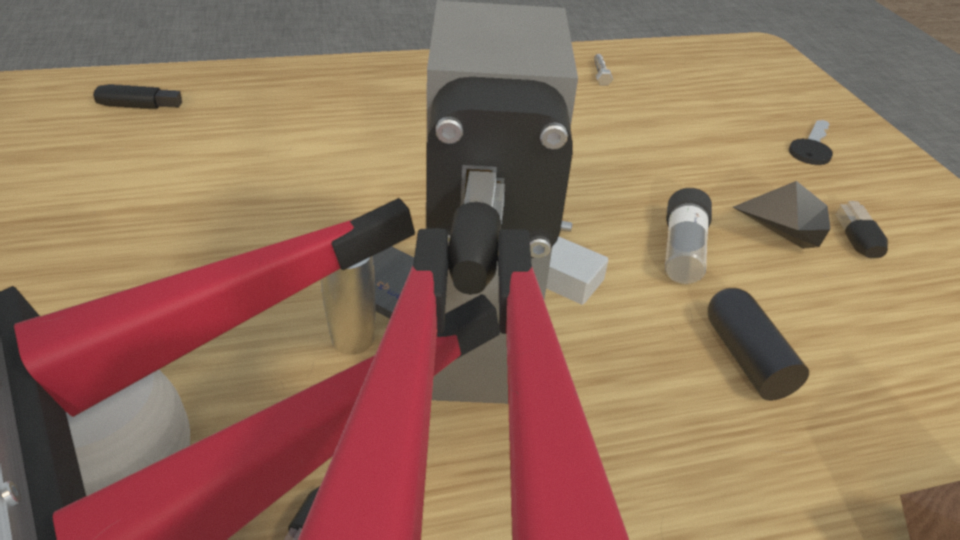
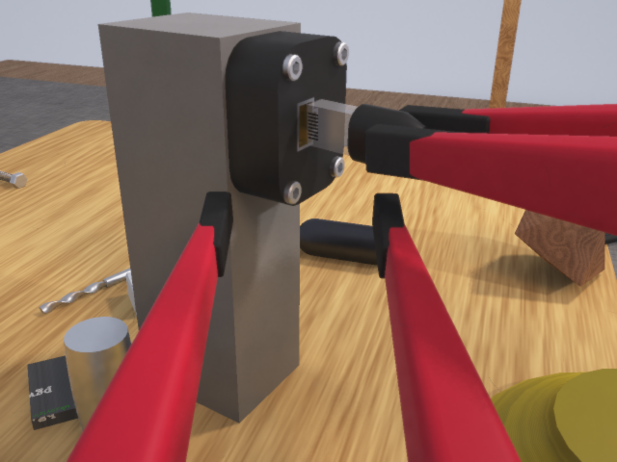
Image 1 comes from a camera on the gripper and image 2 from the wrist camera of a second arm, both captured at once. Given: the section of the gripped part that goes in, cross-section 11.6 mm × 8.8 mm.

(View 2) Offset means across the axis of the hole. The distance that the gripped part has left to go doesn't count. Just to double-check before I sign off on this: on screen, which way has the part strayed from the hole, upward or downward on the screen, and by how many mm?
Upward, 1.1 mm
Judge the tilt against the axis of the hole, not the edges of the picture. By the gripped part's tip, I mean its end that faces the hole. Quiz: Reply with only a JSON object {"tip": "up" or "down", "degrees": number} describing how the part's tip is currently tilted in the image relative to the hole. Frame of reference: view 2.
{"tip": "up", "degrees": 2}
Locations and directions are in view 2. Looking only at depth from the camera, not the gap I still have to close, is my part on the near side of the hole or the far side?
It's on the far side.
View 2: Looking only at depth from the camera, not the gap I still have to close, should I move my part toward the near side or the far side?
Toward the near side.
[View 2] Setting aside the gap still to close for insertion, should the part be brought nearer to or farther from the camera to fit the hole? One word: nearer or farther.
nearer
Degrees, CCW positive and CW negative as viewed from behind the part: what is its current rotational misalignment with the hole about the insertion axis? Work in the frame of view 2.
3°
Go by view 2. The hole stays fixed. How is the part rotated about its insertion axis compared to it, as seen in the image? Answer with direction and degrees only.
counterclockwise 3 degrees
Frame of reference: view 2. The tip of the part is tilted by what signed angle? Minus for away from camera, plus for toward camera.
-4°
